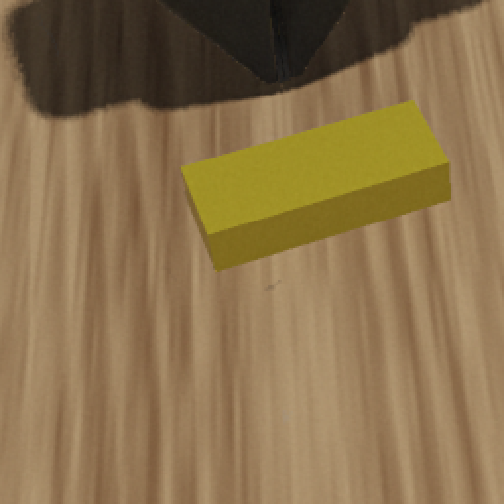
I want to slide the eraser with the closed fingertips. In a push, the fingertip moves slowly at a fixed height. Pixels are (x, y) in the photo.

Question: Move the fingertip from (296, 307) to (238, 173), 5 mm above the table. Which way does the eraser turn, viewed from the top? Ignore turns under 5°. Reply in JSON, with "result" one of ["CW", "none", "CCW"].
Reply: {"result": "CW"}
